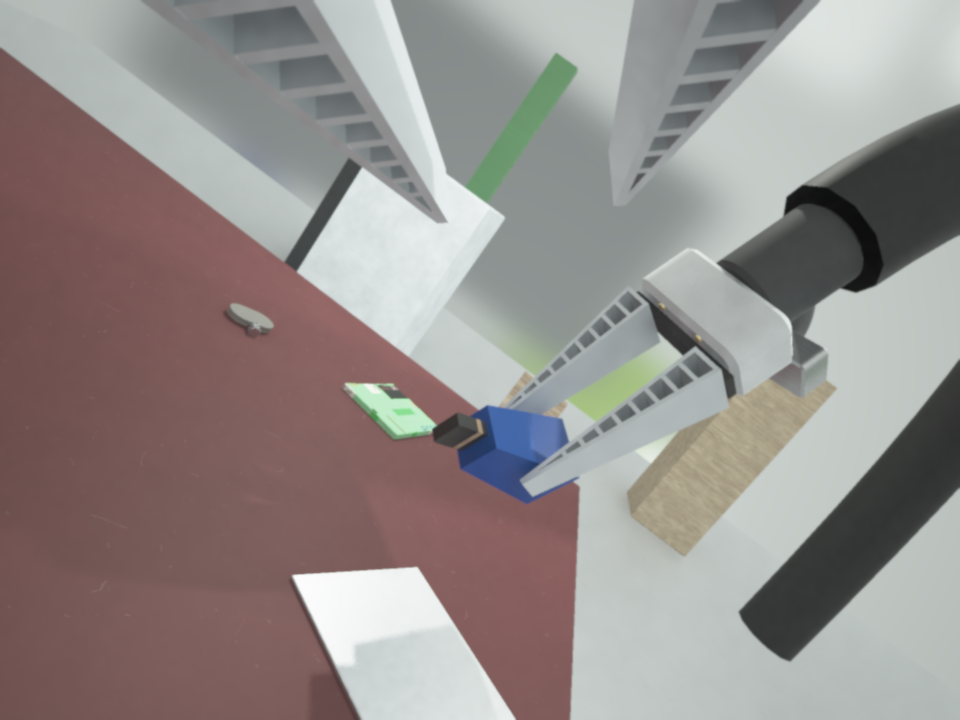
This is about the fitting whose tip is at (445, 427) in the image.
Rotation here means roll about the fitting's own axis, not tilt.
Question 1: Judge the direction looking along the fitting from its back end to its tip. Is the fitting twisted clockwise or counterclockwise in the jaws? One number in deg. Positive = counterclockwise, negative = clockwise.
19.2
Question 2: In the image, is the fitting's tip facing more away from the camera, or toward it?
toward
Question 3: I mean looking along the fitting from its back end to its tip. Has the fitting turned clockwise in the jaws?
no
